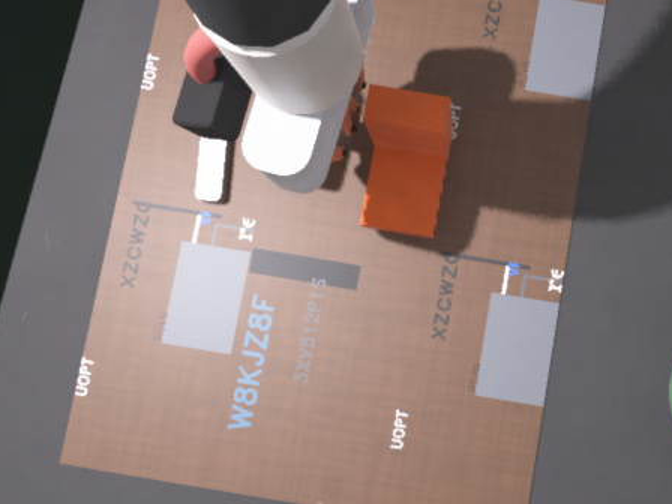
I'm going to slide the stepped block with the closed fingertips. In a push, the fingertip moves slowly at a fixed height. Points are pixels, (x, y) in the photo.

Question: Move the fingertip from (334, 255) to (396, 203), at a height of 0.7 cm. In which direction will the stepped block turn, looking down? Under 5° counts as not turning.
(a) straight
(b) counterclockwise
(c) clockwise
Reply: b
